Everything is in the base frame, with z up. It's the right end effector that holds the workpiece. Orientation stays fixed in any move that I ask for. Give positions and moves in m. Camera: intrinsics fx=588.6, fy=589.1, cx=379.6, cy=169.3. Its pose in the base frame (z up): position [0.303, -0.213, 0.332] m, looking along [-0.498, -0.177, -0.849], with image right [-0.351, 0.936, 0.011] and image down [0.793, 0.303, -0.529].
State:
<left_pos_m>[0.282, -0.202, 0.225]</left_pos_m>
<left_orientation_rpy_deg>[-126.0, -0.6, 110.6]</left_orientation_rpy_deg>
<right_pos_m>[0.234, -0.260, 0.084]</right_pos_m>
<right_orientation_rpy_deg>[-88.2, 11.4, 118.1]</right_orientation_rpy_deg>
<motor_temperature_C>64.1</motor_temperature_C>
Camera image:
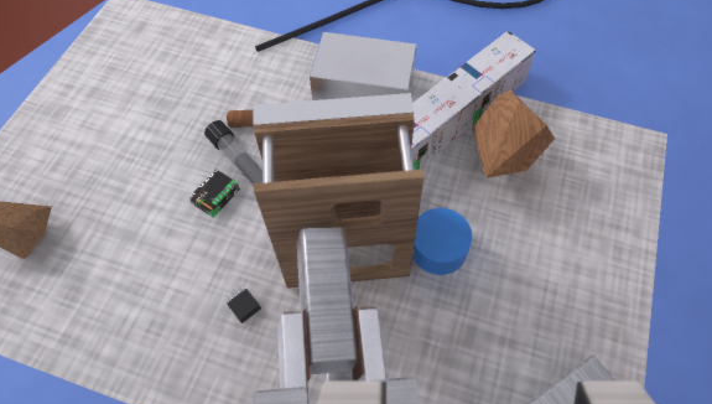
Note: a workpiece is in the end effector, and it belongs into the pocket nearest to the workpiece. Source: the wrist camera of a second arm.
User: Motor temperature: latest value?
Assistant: 64.1 C
